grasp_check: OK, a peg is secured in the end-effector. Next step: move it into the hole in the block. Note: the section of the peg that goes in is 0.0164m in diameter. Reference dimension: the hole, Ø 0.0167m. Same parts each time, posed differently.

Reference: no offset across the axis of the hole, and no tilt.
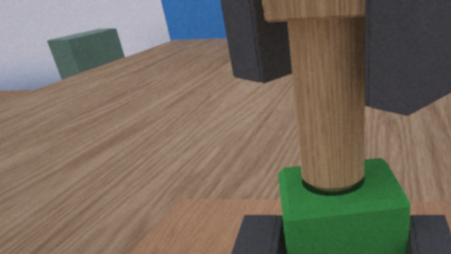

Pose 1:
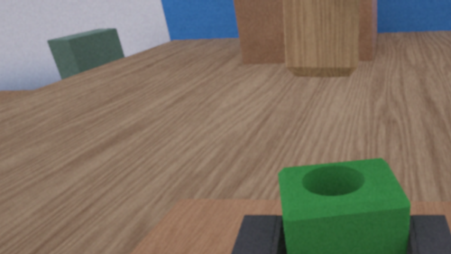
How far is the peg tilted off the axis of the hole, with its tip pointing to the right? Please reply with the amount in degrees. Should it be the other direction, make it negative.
-2
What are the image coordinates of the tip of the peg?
(322, 76)
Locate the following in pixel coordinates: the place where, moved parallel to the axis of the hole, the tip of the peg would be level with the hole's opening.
(327, 179)
